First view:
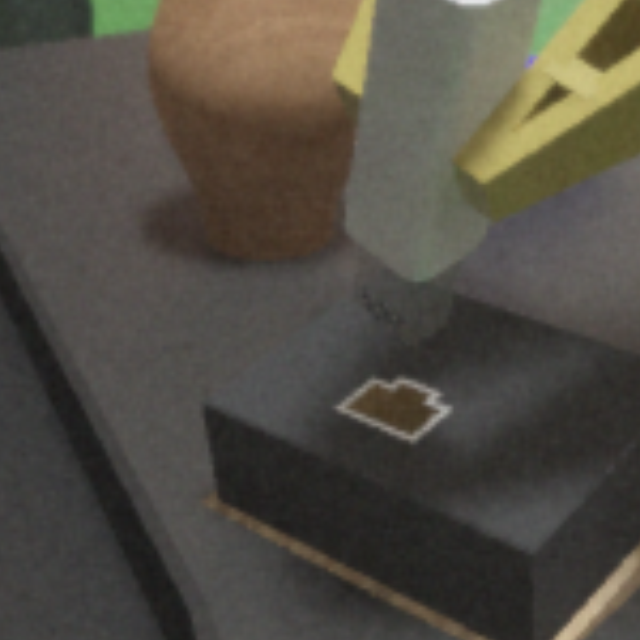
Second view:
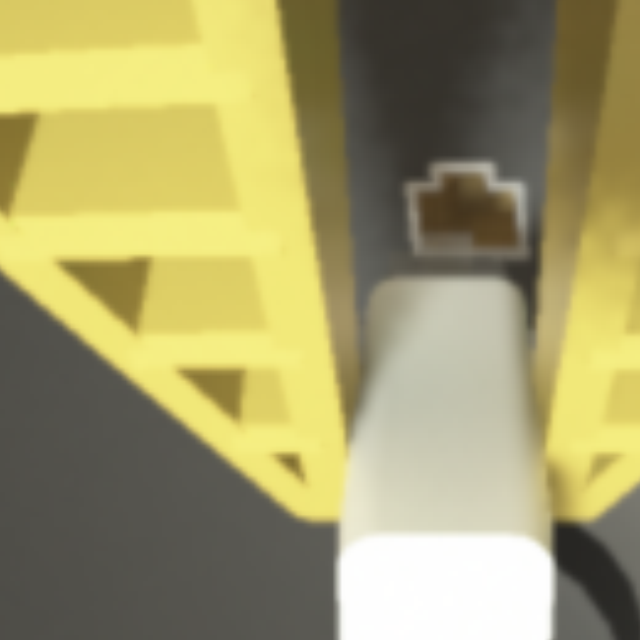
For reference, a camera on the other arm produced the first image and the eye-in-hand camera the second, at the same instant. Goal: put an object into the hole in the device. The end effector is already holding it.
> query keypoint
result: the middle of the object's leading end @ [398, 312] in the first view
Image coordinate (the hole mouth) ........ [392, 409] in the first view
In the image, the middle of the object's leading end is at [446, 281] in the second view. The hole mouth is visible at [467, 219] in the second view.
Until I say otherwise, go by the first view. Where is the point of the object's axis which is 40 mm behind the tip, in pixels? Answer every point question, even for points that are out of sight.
[443, 75]

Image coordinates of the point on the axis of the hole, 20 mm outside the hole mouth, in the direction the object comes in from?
[382, 291]

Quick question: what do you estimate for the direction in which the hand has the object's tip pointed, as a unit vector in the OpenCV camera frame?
[-0.05, 0.68, 0.74]

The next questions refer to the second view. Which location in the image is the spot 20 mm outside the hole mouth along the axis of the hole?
[409, 276]

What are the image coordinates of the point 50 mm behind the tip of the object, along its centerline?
[445, 571]

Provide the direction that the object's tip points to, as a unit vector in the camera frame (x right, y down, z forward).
[0.02, -0.53, 0.85]

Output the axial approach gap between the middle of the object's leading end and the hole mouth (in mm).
18.3 mm

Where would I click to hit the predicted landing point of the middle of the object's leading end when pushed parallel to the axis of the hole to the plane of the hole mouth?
[496, 229]

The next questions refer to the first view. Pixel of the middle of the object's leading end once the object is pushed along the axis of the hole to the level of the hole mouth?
[407, 421]

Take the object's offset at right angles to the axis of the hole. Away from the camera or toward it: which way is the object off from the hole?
toward

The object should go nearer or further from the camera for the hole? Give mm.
Further, 3.1 mm.

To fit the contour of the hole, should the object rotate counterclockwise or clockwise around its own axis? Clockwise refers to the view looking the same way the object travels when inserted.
Counterclockwise

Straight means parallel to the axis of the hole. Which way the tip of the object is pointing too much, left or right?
It points too much to the left.

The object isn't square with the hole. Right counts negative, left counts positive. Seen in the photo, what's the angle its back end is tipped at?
-10°

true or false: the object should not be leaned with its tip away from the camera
true

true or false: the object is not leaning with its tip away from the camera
false
